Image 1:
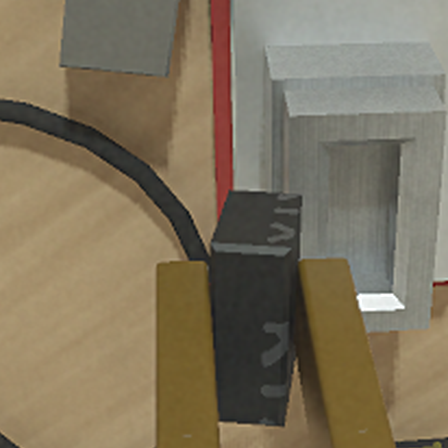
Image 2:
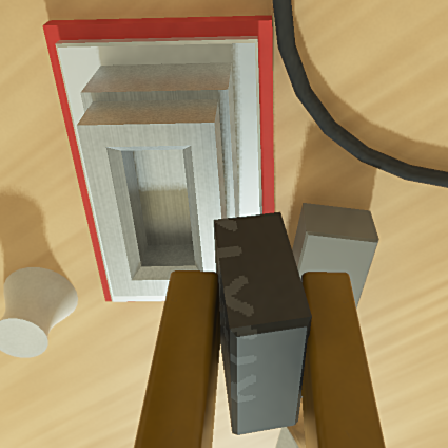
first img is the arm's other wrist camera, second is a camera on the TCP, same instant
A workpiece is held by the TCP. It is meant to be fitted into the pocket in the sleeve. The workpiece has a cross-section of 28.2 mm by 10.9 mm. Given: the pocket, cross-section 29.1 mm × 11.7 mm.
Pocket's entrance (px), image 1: (364, 229)

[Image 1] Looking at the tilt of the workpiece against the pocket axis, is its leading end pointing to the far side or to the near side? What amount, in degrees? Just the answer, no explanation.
Far side, 10°

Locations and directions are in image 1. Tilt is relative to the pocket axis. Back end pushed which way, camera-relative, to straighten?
Away from the camera.
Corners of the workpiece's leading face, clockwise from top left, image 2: (218, 219), (274, 212), (269, 312), (221, 319)

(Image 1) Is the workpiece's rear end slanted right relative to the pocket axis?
No

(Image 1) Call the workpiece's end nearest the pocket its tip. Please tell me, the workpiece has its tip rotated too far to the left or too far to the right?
Too far to the right.
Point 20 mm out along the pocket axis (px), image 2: (138, 293)
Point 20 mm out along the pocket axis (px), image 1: (383, 296)
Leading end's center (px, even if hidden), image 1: (263, 275)
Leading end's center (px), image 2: (246, 269)

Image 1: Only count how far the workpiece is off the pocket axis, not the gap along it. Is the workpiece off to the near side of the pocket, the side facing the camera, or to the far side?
near

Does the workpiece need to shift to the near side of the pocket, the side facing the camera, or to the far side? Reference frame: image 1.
far

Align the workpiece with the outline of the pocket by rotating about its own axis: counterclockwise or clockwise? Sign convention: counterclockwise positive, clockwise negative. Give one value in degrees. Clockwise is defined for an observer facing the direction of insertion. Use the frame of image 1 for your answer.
2
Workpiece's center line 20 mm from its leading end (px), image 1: (248, 337)
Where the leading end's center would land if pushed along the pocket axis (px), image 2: (247, 220)
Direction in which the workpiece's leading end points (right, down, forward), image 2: [-0.18, -0.58, 0.80]
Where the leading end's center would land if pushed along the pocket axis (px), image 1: (257, 229)
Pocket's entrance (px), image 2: (158, 218)
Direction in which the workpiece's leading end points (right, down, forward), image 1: [0.09, -0.42, 0.90]

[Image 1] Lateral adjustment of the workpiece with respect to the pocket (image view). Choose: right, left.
Right

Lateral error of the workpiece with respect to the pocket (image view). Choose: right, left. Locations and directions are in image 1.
Left
